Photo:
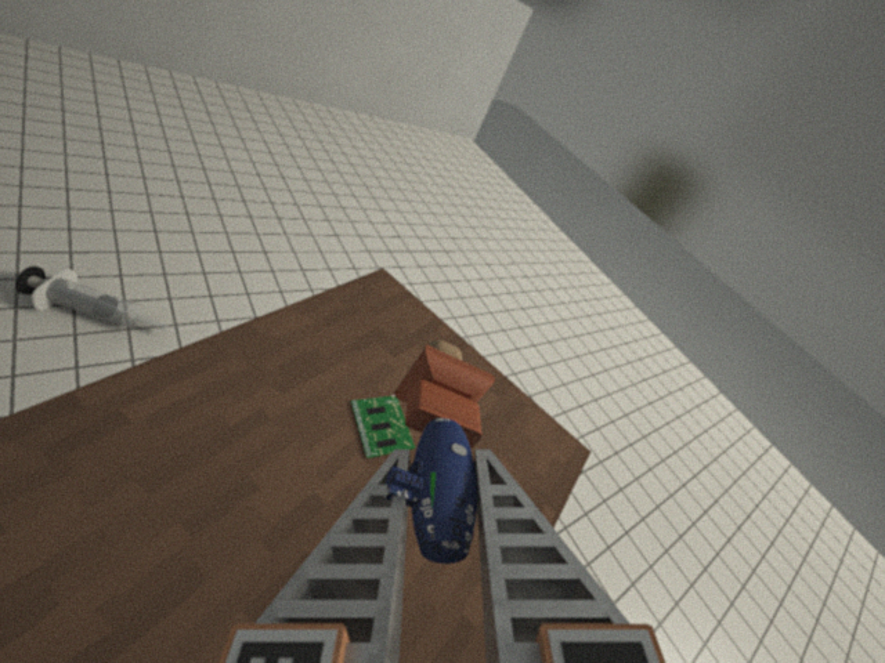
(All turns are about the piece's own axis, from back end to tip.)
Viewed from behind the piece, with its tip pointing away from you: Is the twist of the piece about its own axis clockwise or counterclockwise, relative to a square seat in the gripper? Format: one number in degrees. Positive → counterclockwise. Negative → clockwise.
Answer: -30

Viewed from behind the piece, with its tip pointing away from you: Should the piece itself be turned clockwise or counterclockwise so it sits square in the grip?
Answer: Counterclockwise

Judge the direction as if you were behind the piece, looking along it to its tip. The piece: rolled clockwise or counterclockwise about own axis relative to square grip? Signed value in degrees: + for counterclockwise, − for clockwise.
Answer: -30
